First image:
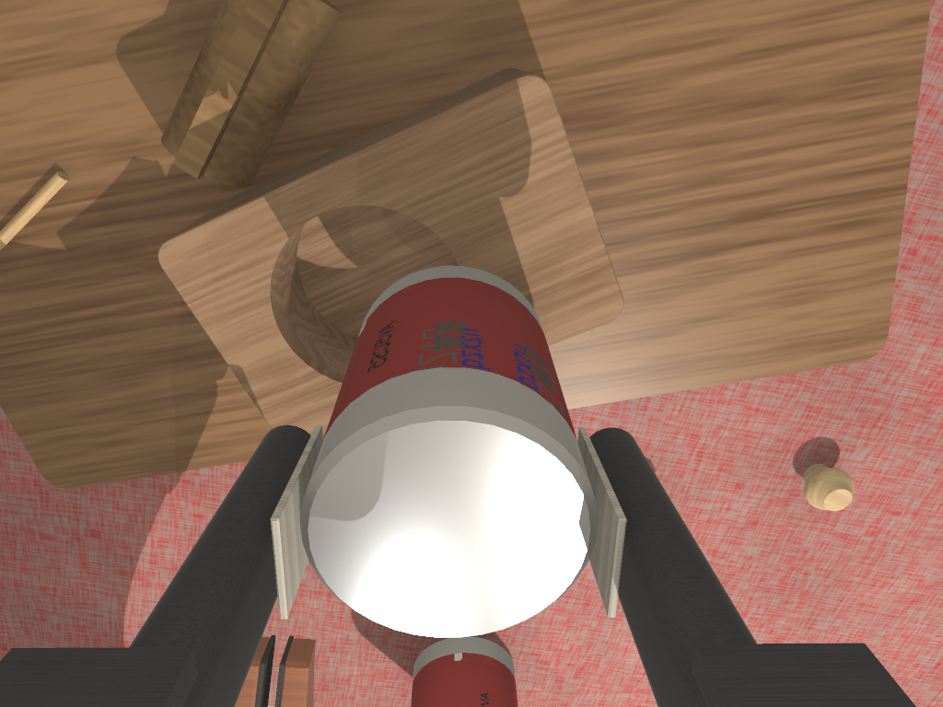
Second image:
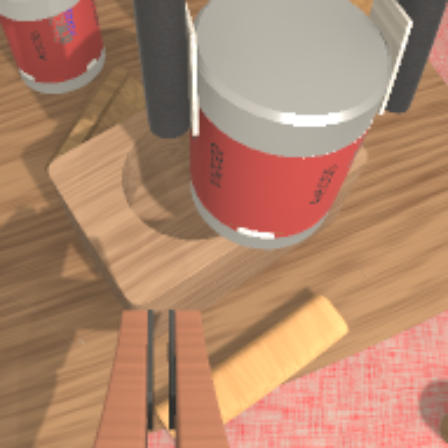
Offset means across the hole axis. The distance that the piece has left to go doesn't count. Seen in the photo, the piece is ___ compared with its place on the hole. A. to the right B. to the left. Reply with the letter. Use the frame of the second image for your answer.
A
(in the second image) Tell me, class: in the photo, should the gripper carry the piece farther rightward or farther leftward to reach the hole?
It should carry it farther leftward.
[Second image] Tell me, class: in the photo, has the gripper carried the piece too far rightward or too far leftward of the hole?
It has carried it too far rightward.
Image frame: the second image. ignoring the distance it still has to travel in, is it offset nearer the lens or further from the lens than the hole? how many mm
nearer the lens, 5.7 mm
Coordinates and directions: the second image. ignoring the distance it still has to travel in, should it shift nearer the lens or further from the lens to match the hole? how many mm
further from the lens, 5.7 mm
